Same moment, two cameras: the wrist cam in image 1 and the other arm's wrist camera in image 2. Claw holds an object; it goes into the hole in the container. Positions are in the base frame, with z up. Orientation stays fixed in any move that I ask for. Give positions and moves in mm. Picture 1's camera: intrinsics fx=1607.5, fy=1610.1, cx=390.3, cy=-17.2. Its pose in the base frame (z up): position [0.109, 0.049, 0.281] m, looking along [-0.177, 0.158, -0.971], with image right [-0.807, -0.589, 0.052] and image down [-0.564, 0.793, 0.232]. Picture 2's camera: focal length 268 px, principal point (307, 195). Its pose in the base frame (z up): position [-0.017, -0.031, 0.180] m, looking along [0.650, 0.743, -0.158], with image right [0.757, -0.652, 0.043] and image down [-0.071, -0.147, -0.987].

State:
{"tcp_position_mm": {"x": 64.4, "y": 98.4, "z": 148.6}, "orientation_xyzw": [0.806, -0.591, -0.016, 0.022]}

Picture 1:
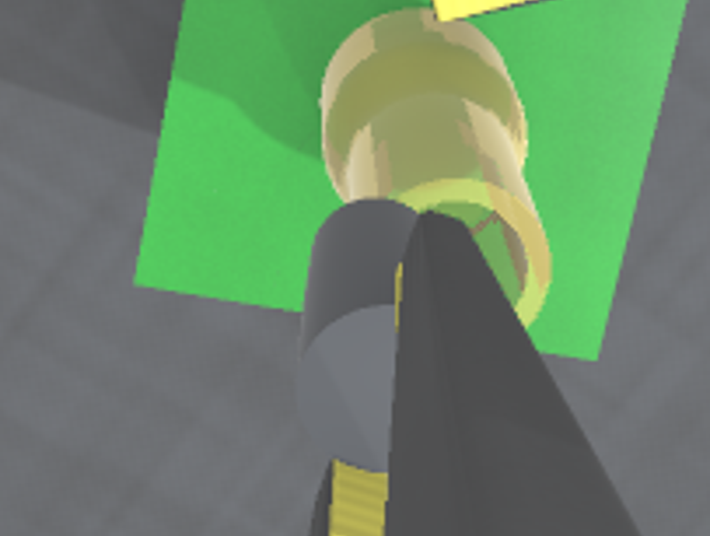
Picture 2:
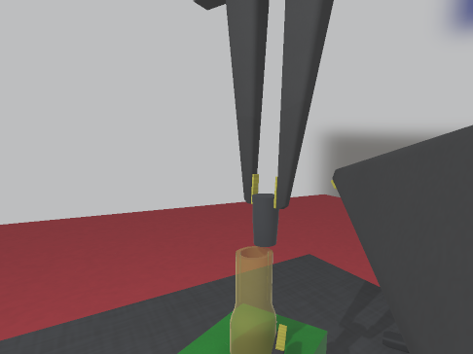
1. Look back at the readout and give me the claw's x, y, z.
{"x": 64.4, "y": 98.4, "z": 148.6}
